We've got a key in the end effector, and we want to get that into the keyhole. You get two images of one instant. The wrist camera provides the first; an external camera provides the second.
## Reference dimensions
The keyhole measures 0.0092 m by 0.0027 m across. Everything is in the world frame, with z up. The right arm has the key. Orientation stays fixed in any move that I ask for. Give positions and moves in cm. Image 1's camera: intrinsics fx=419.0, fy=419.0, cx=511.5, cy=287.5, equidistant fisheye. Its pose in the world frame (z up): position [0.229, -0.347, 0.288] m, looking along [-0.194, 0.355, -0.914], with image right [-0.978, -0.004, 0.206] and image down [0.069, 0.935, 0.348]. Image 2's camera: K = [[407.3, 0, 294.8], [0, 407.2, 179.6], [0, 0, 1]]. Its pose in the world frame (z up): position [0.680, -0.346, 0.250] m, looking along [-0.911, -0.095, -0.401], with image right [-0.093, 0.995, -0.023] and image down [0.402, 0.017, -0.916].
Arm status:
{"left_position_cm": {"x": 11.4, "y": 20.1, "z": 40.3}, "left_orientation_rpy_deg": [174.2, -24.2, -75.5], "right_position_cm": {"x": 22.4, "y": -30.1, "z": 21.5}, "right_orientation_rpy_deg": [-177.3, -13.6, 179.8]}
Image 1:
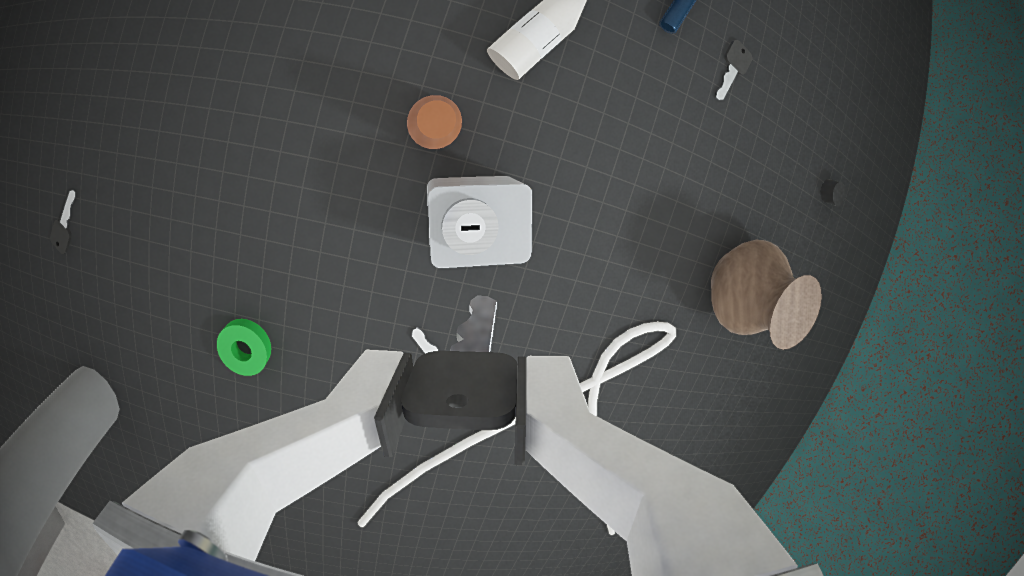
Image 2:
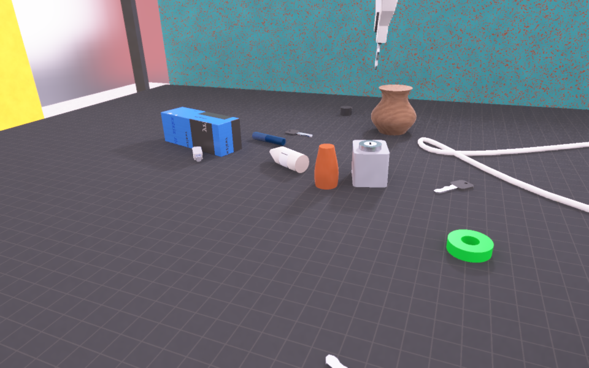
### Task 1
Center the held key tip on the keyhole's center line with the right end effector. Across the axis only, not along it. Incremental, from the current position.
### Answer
{"x": -0.7, "y": -0.1, "z": 0.0}
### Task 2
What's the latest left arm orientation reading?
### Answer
[174.2, -24.2, -75.5]
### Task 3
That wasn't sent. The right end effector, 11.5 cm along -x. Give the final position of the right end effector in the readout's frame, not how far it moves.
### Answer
{"x": 10.9, "y": -30.1, "z": 21.5}
